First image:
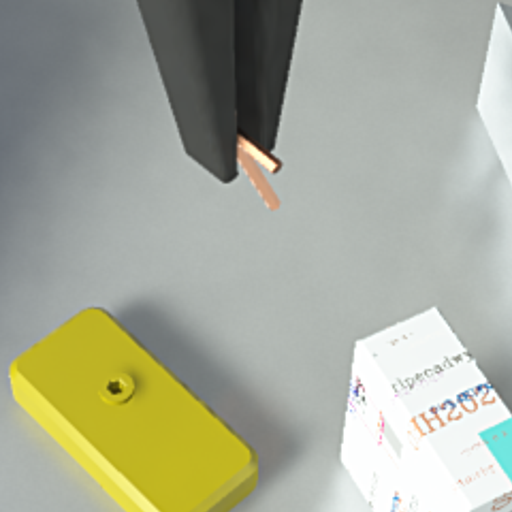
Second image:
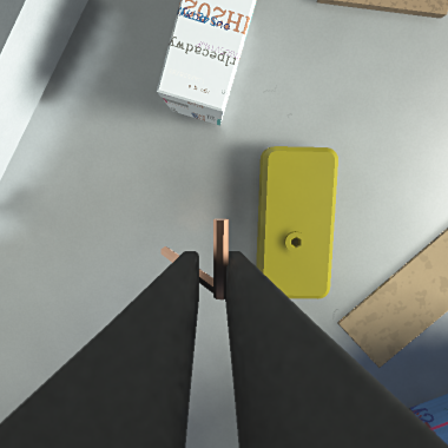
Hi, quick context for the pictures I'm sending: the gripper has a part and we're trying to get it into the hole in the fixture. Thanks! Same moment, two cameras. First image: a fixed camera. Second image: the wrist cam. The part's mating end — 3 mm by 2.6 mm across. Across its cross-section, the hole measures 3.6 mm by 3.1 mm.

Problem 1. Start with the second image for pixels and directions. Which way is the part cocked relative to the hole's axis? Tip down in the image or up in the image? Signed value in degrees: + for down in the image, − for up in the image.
0.0
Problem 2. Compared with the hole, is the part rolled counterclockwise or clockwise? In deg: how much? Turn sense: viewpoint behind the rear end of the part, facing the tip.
Hard to tell from this view: somewhere between 24.0° clockwise and 10.0° counterclockwise. A closer look or another angle would help.
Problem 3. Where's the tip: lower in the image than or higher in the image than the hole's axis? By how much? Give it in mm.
higher, 2.6 mm
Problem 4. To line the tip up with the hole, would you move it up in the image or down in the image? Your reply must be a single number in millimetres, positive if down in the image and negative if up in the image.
+2.6
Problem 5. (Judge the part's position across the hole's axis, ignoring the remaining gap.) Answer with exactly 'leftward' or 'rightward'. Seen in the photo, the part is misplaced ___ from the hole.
leftward
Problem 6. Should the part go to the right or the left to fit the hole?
It should go to the right.
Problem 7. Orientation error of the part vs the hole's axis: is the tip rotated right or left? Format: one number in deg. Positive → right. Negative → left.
-21.7
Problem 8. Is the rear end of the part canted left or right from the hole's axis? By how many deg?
right, 21.7°
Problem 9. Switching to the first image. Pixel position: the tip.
(274, 204)
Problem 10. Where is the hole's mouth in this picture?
(116, 386)
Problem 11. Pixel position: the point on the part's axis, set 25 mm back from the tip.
(245, 159)
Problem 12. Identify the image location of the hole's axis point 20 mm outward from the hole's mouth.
(112, 336)
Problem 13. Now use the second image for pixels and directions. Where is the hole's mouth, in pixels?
(295, 242)
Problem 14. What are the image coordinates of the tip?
(165, 251)
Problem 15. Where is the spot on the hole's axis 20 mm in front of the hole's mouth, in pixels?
(307, 254)
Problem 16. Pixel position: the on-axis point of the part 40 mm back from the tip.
(215, 286)
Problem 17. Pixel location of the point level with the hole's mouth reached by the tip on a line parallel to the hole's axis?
(173, 235)
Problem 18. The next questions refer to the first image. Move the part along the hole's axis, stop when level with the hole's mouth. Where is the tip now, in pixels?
(270, 278)
